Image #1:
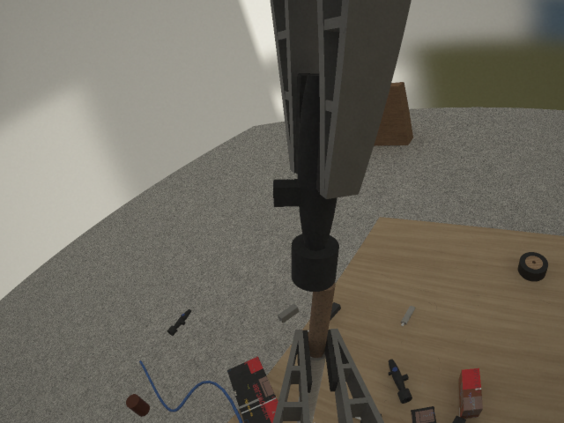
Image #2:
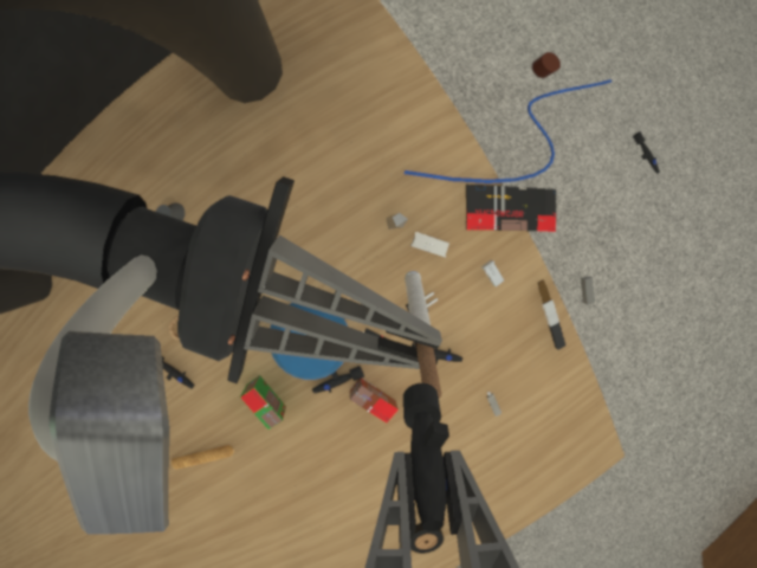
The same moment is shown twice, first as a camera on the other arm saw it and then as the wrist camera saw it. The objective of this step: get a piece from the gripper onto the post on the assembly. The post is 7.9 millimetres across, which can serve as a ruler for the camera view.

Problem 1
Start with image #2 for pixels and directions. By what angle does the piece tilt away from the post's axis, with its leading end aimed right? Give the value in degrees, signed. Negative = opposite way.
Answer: 1
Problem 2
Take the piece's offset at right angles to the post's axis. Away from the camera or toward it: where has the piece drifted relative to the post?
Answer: Toward it
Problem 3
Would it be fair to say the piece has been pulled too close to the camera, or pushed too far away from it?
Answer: pulled
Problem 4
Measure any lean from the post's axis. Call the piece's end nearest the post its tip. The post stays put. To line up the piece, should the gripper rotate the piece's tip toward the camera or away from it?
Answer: Rotate the tip 2° toward the camera.
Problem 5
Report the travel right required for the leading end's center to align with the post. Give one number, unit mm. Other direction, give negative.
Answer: 4.9
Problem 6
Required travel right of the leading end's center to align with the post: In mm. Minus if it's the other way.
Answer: 4.9
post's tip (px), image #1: [324, 283]
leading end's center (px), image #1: [313, 277]
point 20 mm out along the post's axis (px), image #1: [330, 235]
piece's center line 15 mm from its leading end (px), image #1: [315, 237]
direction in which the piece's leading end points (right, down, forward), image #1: [0.02, 0.87, 0.50]
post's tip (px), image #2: [432, 394]
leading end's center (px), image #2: [420, 396]
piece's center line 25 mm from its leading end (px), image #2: [425, 442]
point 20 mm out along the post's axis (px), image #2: [437, 428]
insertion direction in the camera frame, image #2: [0.00, -0.46, 0.89]
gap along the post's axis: 10.3 mm
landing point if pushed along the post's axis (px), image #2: [418, 379]
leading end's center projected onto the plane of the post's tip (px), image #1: [311, 301]
